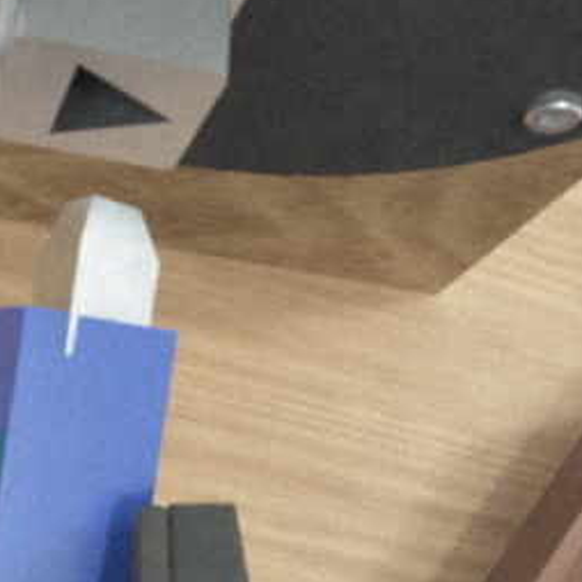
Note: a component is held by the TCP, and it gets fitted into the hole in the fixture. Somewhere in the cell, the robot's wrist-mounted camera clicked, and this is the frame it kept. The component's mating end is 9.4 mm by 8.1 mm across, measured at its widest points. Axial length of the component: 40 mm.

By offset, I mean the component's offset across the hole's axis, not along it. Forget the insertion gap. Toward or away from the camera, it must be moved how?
Away from the camera
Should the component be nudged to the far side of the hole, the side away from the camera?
Yes
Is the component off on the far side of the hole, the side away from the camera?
No
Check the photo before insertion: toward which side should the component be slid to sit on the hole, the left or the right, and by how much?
The left, 0.6 mm
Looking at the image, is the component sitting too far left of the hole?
No
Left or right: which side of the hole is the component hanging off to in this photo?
right
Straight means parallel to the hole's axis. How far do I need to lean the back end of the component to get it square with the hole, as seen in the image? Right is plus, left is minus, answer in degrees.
4°
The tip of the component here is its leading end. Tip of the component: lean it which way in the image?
Left
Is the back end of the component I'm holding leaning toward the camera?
No.
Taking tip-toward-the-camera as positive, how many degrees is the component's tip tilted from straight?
19 degrees
